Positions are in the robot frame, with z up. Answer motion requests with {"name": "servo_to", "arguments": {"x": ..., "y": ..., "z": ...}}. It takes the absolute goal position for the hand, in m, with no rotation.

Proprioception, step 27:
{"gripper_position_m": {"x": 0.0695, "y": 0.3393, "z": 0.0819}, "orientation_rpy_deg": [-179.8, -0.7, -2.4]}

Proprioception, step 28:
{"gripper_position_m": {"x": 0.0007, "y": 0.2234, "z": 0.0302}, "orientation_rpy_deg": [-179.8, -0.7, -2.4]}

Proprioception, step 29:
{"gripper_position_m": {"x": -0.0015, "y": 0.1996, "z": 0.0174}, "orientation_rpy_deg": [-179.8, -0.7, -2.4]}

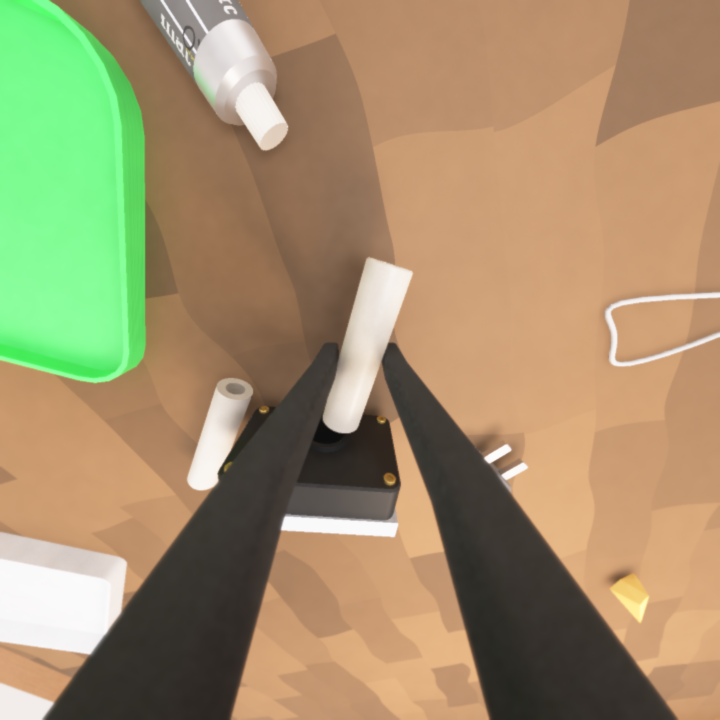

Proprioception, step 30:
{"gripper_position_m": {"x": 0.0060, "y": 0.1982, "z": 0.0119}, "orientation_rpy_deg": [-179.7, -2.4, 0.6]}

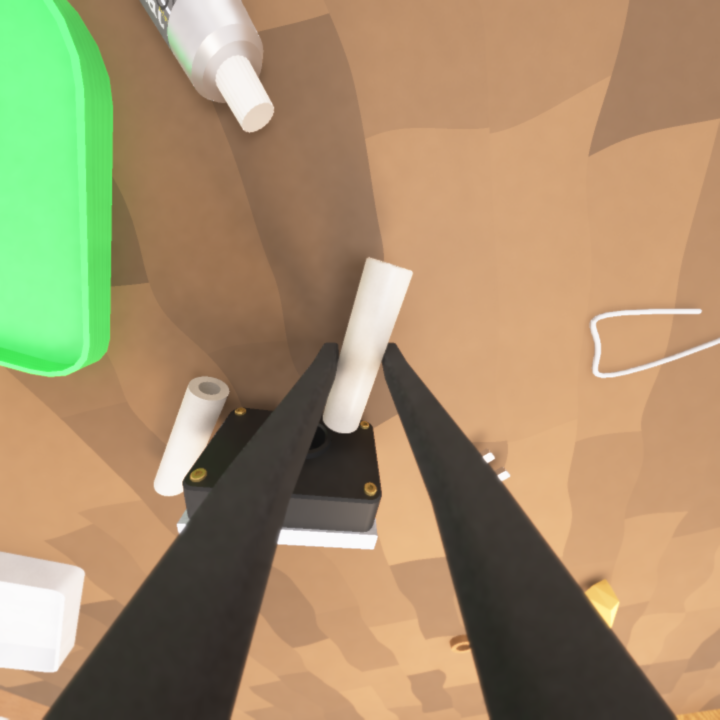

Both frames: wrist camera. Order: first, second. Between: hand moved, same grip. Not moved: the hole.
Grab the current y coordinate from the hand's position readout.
0.1982
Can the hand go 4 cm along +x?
{"name": "servo_to", "arguments": {"x": 0.0460, "y": 0.1982, "z": 0.0119}}
